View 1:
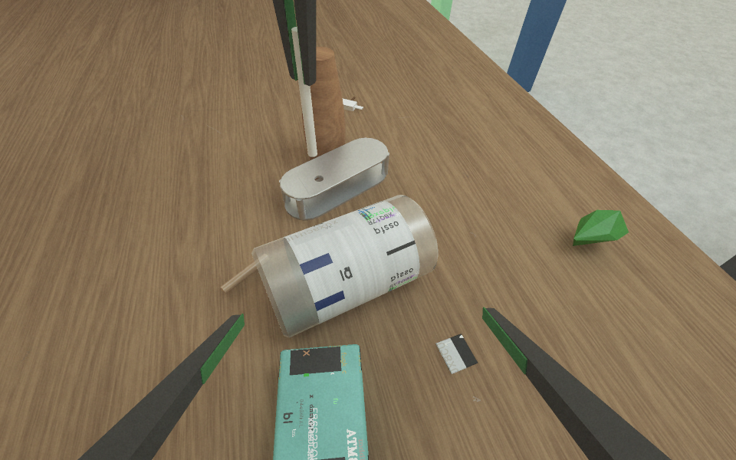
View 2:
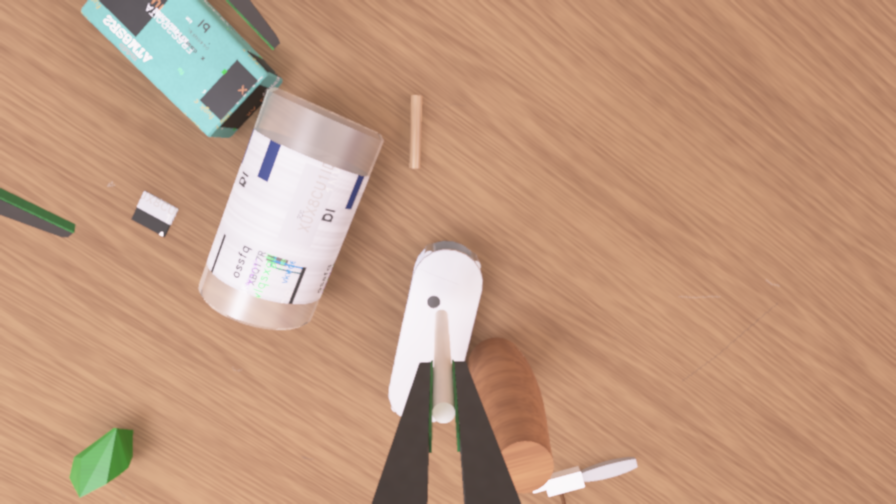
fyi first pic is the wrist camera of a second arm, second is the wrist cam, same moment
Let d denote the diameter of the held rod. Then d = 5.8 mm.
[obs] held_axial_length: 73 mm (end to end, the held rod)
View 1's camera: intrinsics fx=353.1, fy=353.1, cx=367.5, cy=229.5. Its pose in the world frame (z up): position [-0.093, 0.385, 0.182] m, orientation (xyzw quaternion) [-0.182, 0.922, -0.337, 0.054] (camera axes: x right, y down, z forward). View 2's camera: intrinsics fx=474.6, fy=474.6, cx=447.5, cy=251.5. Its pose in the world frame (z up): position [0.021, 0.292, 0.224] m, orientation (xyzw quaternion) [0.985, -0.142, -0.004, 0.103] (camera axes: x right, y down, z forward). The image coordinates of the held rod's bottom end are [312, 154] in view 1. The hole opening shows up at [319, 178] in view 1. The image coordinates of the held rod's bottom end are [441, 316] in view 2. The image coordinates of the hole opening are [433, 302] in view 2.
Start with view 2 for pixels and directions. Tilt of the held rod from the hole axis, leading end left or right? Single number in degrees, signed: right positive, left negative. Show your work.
Leading end at [441, 316]
50 mm back along its center line: [442, 371]
If it were straight, that would be at [442, 371]
The difference has a component of 0.0 px left
At about 3.31 px/mm, that's 0.0 / 3.31 = 0.0 mm
Its tail end leans asin(0.0 / 50) = 0° that way
Answer: 0
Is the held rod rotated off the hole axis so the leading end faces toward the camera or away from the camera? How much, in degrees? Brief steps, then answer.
Leading end at [441, 316]
50 mm back along its center line: [442, 371]
If it were straight, that would be at [442, 371]
The difference has a component of 0.0 px away from the camera
At about 3.07 px/mm, that's 0.0 / 3.07 = 0.0 mm
Its tail end leans asin(0.0 / 50) = 0° that way
Answer: 0 deg
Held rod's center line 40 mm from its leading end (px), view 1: [305, 94]
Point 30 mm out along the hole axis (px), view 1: [314, 141]
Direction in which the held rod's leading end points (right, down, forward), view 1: [-0.02, 0.64, 0.77]
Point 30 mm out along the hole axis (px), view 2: [433, 326]
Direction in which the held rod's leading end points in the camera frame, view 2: [-0.02, -0.20, 0.98]
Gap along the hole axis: 18.8 mm
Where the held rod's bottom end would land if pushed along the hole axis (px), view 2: [441, 301]
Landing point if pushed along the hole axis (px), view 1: [315, 176]
